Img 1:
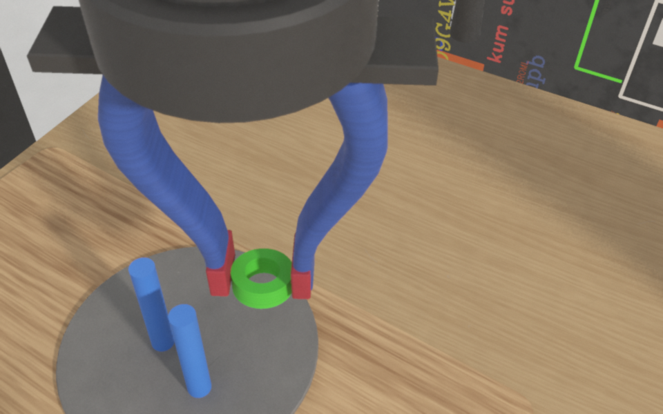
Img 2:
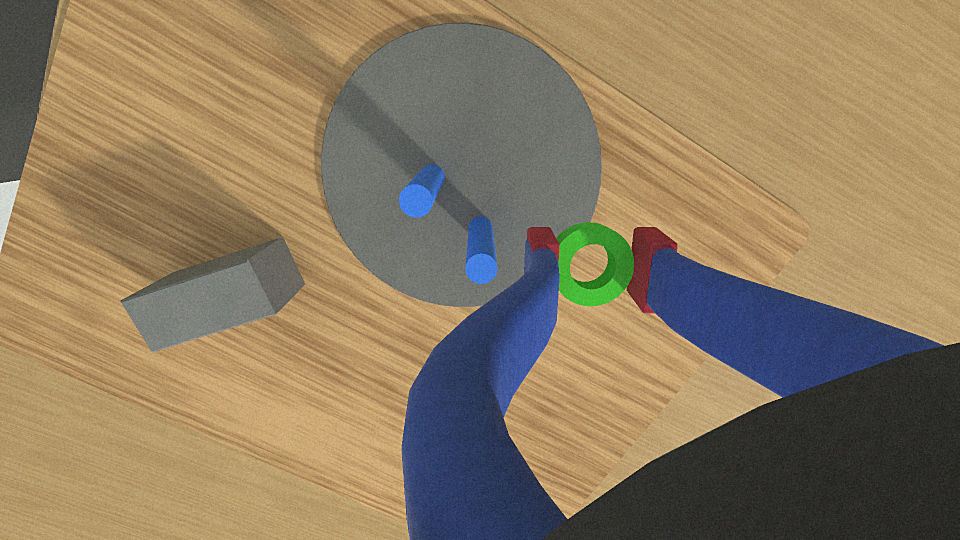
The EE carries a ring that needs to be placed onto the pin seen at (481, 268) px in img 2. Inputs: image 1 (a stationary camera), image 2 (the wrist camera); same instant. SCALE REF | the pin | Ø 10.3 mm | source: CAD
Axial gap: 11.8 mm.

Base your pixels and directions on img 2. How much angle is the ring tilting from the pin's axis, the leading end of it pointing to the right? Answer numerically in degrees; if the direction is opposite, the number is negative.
-2

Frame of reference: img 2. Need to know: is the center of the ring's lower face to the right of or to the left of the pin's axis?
Right

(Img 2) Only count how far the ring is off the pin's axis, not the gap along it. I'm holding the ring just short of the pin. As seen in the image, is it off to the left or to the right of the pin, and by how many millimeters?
To the right, 31.2 mm

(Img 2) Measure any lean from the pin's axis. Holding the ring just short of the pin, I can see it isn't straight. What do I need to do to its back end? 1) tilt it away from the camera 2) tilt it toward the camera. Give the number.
1

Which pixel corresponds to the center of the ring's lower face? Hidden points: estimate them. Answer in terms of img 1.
[263, 285]

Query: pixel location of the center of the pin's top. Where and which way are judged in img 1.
[182, 315]

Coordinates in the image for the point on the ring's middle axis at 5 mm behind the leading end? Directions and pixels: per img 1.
[262, 276]

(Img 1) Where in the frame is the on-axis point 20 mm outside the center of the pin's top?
[174, 283]

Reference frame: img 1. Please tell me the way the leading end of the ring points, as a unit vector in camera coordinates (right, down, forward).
[-0.03, 0.75, 0.66]

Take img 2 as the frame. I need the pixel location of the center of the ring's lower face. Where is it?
[586, 260]

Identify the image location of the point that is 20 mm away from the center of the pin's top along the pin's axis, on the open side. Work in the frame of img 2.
[481, 291]

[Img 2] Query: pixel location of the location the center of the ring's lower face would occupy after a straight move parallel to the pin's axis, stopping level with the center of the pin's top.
[577, 249]

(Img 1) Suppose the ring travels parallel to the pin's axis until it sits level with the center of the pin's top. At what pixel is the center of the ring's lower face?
[264, 304]

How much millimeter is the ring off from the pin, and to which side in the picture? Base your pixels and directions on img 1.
31.4 mm to the right
